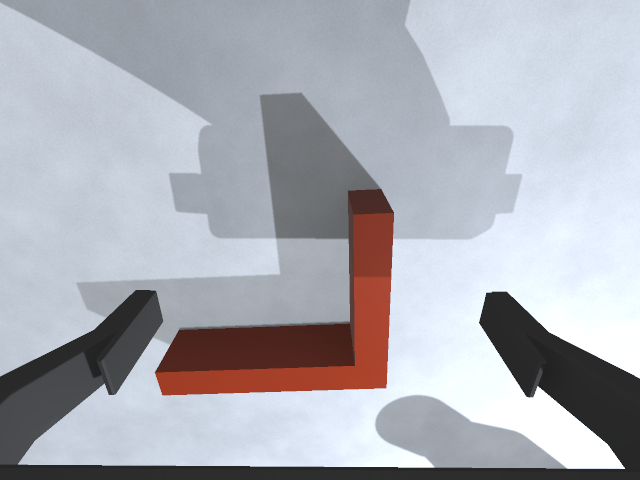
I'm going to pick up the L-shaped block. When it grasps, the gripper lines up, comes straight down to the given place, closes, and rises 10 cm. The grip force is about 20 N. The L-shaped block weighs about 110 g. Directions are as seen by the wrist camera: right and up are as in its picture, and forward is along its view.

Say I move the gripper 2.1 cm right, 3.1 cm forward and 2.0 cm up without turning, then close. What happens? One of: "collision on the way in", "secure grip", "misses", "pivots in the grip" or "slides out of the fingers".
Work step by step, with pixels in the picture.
Open fingertips: (244, 244) and (498, 246)
Their height above the table: 3.9 cm
Way in: clear.
Between the pads: nothing. They close 0.5 cm short of it.
Answer: misses

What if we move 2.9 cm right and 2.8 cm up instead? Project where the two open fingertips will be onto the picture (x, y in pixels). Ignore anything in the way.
(246, 222) and (568, 224)

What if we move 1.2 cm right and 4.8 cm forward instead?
(231, 286) and (459, 287)

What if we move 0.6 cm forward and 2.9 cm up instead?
(168, 220) and (473, 221)

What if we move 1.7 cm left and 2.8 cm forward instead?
(150, 293) and (409, 294)

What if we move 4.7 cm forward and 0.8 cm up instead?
(206, 269) and (434, 270)

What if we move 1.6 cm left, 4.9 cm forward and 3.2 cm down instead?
(173, 353) and (399, 354)
